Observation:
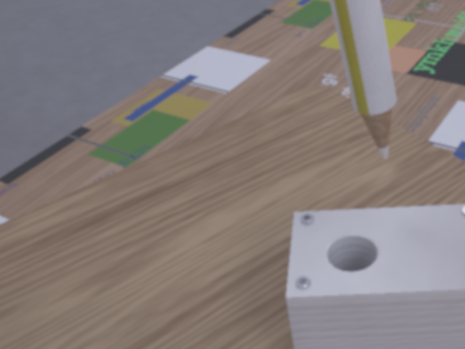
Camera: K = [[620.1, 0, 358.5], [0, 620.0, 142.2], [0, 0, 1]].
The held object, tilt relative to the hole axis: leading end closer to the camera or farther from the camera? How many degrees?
Farther, 3.4°

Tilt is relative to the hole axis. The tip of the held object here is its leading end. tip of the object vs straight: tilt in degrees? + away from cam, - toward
+3.4°

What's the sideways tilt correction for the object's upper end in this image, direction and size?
Right, 7.6°

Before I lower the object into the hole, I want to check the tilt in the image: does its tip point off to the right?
Yes

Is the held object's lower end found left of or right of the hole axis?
Right

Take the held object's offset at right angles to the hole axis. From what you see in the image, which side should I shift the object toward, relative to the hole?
The left

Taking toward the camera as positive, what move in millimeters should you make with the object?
13 mm
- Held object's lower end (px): (385, 157)
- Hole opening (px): (352, 251)
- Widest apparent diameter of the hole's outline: 51 px
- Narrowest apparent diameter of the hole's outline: 36 px
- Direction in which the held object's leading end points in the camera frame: [0.17, 0.78, 0.61]
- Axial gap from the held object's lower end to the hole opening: 0.032 m
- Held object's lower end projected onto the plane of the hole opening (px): (386, 225)
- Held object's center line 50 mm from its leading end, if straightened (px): (382, 26)
